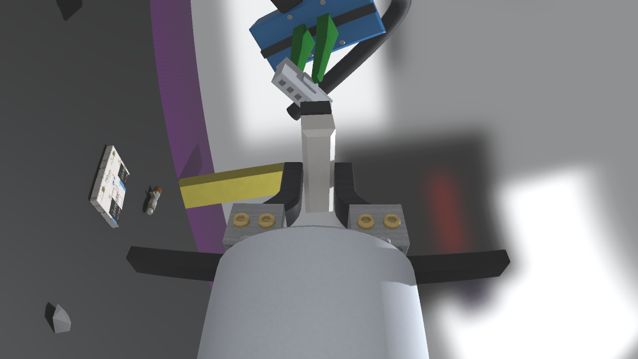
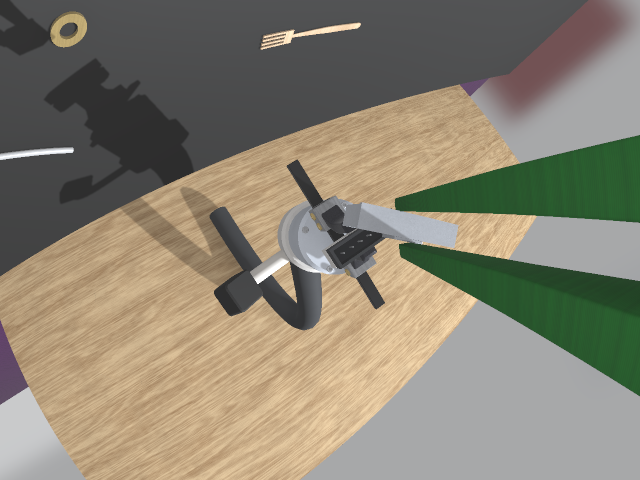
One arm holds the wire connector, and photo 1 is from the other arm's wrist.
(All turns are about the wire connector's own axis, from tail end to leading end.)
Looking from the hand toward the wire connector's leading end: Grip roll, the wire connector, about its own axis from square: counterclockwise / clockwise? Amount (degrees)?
18.0 degrees clockwise
